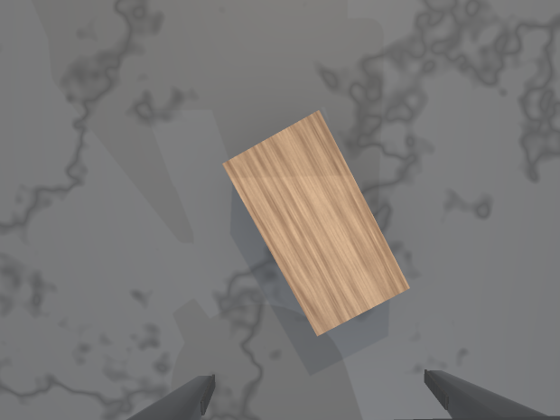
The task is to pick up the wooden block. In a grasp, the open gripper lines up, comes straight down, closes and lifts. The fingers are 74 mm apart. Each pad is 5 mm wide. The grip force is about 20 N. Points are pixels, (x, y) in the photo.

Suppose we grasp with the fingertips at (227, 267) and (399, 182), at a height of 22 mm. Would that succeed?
Yes
